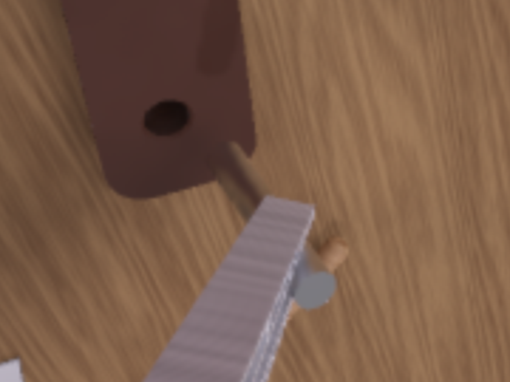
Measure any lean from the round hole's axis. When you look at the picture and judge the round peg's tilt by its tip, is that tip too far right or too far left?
The tip is too far left.
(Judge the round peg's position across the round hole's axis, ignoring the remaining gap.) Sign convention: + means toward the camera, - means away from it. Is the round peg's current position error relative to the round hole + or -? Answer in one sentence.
The error is -.
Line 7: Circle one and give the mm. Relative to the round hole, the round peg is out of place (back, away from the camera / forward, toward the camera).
Back, away from the camera, 2.3 mm
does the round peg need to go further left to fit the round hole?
yes
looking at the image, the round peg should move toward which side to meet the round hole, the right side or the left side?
the left side
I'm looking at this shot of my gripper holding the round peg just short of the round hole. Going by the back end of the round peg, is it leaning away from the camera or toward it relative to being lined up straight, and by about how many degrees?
Toward the camera, 6.0°
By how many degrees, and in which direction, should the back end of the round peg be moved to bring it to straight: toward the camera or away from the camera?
6.0°, away from the camera
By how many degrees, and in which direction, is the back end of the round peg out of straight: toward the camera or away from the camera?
6.0°, toward the camera
